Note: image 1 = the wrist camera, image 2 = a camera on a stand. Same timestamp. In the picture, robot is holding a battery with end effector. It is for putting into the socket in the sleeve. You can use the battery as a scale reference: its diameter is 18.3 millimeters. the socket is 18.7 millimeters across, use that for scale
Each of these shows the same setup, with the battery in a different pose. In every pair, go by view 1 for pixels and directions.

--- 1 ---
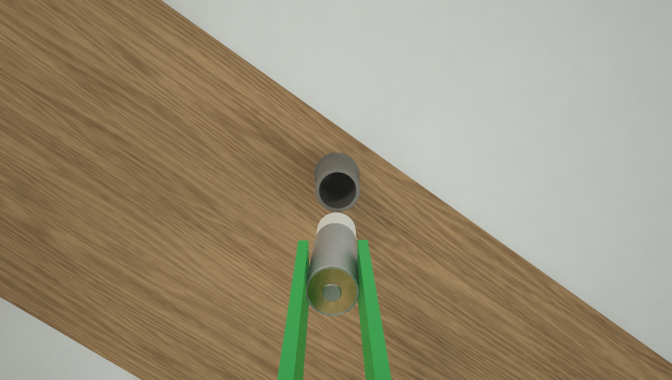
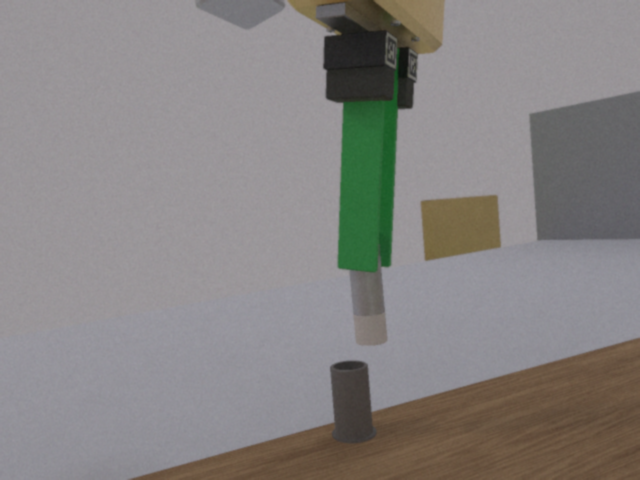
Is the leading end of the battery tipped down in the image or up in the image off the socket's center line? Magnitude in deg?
0°

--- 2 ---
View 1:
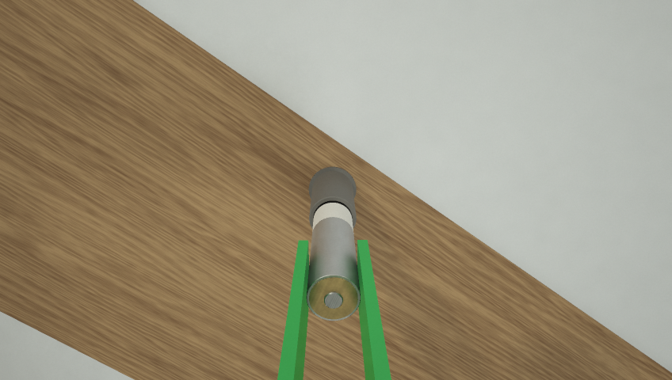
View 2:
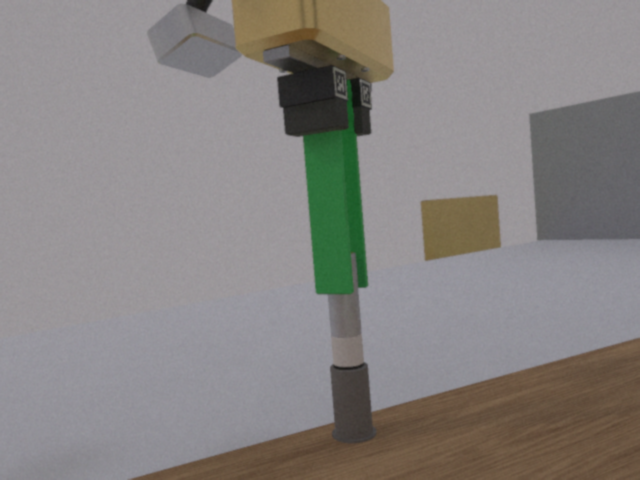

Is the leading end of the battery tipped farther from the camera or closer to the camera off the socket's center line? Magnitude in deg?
0°

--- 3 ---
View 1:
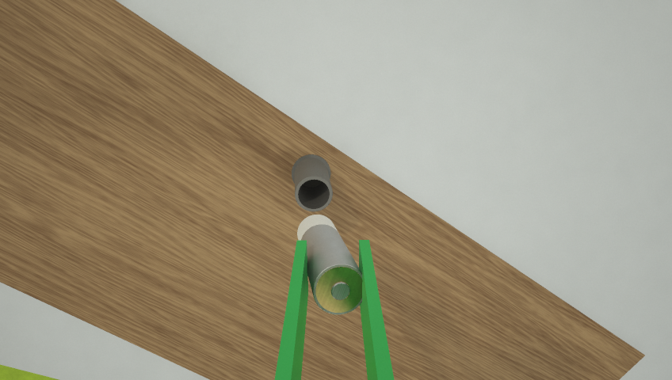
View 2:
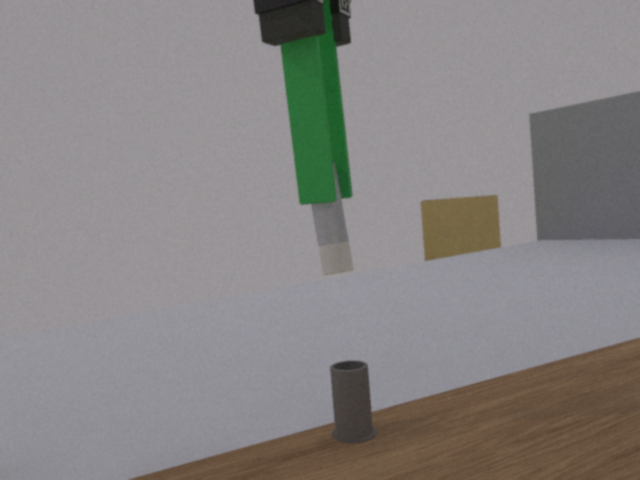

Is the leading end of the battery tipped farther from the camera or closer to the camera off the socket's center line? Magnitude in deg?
farther, 8°
